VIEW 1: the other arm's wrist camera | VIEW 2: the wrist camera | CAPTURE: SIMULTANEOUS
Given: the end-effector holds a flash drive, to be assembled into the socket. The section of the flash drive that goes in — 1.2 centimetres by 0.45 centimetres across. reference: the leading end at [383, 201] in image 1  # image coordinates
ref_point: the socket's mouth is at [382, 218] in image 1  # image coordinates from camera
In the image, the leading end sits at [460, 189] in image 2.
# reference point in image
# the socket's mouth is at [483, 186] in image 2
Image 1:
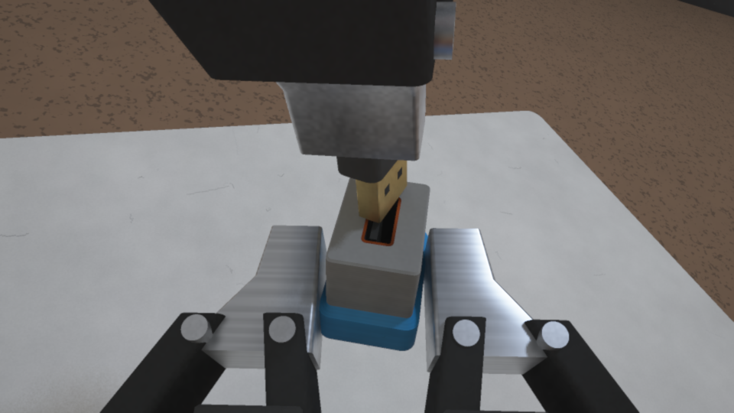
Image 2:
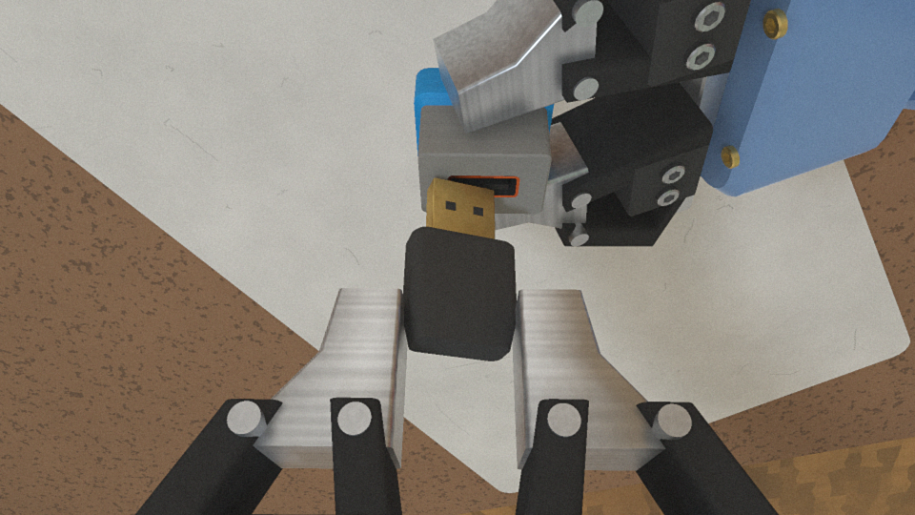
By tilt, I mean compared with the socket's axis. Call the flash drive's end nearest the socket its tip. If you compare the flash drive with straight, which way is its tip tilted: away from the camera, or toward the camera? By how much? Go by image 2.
Toward the camera, 6 degrees
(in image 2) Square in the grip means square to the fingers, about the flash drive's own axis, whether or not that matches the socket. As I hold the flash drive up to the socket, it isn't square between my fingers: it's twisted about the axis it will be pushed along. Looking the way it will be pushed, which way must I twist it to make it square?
Counterclockwise
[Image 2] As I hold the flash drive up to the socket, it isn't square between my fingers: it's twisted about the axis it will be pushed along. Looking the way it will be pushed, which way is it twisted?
Clockwise
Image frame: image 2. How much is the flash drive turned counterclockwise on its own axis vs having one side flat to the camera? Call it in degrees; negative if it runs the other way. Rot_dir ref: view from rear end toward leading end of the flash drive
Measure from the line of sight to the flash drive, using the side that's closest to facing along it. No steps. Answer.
-19
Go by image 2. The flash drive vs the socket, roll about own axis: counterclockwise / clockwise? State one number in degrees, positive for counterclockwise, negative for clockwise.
-19
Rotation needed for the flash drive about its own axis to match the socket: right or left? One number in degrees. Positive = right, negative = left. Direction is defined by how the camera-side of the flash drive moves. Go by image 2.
-19
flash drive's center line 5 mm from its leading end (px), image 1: [382, 181]
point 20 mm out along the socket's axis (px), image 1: [390, 129]
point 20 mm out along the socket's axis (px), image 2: [484, 274]
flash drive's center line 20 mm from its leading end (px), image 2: [460, 284]
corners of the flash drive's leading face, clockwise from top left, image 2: [433, 176], [494, 189], [486, 202], [426, 190]
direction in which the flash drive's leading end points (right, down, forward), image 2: [0.01, -0.87, 0.49]
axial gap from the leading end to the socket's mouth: 0.6 mm
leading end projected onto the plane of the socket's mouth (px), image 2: [460, 187]
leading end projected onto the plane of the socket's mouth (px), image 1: [383, 203]
